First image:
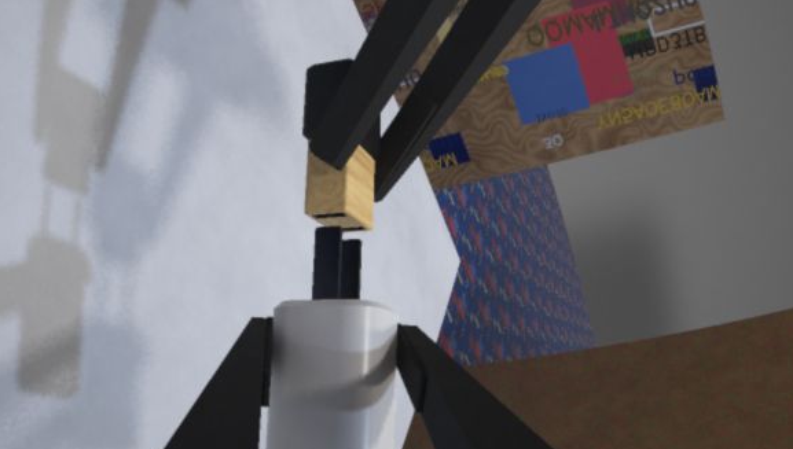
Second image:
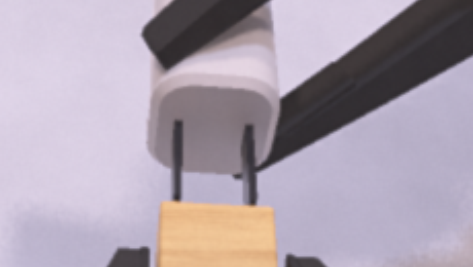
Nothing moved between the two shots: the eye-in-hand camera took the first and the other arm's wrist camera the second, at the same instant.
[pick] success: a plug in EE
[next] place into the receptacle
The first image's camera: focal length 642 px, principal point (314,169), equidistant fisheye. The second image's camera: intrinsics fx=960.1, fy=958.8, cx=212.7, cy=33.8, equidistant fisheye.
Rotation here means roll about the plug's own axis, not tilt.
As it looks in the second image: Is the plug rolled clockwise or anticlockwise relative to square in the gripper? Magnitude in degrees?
29° clockwise
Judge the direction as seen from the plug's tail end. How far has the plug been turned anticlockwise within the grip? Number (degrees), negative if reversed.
29
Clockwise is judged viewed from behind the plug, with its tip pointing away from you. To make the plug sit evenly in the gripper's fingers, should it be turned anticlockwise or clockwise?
clockwise
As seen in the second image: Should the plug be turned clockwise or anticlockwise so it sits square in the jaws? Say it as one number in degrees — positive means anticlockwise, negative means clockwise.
29
